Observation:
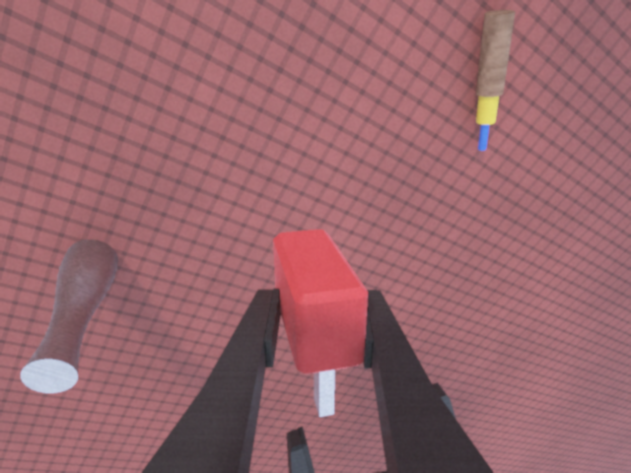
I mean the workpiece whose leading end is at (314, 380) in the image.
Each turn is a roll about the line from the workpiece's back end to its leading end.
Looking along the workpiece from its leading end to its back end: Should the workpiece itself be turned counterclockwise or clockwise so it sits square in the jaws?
Counterclockwise
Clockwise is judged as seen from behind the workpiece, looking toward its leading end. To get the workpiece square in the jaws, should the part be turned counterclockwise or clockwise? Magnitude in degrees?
14° clockwise
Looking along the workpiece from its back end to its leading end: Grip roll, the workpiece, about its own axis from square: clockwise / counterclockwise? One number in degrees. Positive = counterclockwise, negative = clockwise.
14
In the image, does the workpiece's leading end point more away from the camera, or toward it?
Away
